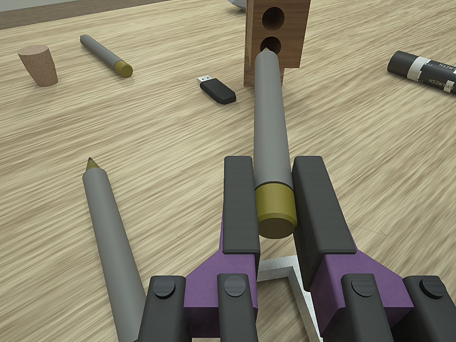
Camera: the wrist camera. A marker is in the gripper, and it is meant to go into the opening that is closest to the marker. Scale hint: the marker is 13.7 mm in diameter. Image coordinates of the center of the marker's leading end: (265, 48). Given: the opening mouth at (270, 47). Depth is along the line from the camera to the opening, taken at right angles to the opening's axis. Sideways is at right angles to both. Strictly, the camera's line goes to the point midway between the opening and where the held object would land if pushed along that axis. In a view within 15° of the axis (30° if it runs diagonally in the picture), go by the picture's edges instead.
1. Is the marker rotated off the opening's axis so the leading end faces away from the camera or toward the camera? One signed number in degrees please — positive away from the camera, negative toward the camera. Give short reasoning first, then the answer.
If it were straight, the marker would be seen about 21° from end-on
It's seen about 22° from end-on
Its tail end leans 22 - 21 = 1° away from the camera, so its leading end points toward the camera
So: -1

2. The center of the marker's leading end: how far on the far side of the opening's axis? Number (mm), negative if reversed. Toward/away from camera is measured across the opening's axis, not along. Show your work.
Leading end at (265, 48), opening at (270, 47)
Gap along the axis ≈ 10.6 mm
Pushed straight in, it lands at (264, 42)
Its miss has a component of 6.9 px toward the camera
Scale that way ≈ 1.5 px/mm
Offset = 6.9 / 1.5 = 4.6 mm
So: -4.6
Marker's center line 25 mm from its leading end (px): (266, 66)
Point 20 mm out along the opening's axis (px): (274, 59)
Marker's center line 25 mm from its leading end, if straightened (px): (270, 64)
